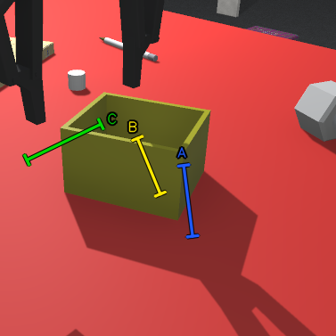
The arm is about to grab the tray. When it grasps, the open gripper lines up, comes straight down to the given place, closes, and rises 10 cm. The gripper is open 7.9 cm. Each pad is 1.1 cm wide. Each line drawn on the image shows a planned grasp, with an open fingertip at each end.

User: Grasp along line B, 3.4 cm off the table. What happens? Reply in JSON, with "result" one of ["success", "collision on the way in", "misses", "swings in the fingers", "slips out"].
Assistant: {"result": "success"}
